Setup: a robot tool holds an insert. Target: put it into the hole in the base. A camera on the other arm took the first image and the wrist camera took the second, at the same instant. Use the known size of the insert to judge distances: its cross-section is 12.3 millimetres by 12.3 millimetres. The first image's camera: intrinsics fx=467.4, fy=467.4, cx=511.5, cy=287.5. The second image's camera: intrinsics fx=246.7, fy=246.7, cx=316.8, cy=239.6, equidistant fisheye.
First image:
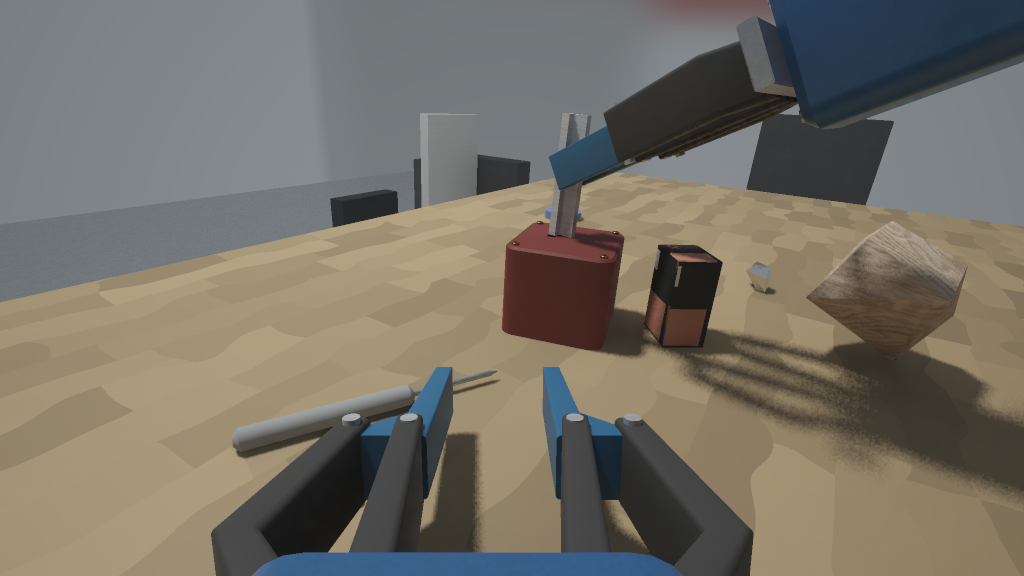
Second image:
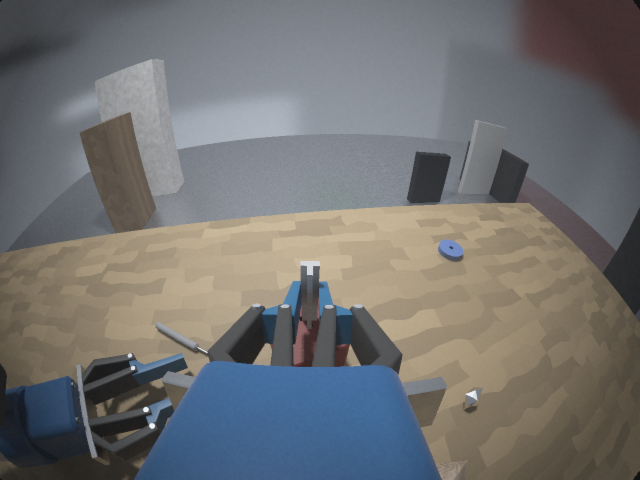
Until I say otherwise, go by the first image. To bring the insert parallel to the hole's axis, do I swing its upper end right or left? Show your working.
Tip at (563, 234)
50 mm back along its center line: (575, 141)
If it were straight, that would be at (573, 141)
The difference has a component of 2.8 px right
At about 1.94 px/mm, that's 2.8 / 1.94 = 1.4 mm
Its upper end leans asin(1.4 / 50) = 2° that way, so its tip points left
Answer: Left

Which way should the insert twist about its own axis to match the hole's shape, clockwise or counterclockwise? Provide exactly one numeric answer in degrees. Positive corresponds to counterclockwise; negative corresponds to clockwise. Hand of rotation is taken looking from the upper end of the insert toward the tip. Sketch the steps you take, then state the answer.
Across its tip, its midline runs from (555, 232) to (572, 237)
Matched to the hole, that would run from (553, 233) to (574, 236)
So it's rolled about 23° clockwise
Answer: 23

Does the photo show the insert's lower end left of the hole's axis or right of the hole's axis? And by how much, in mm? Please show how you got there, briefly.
Tip at (563, 234), hole at (560, 235)
Gap along the axis ≈ 0.3 mm
Pushed straight in, it lands at (563, 235)
Its miss has a component of 3.8 px right
Scale that way ≈ 1.8 px/mm
Offset = 3.8 / 1.8 = 2.1 mm
Answer: 2.1 mm right

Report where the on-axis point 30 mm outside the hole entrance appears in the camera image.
(565, 180)

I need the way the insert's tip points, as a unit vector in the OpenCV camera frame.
[-0.08, 0.92, 0.37]

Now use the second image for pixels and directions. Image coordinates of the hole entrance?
(308, 320)

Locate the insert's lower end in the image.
(309, 322)

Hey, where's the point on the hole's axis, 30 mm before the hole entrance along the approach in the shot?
(307, 297)

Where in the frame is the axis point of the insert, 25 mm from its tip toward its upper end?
(309, 304)

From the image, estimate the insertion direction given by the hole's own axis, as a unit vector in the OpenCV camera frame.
[-0.01, 0.79, 0.61]

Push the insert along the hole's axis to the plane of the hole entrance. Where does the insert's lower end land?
(309, 322)

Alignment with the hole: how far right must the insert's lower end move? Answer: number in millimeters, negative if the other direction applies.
-0.8
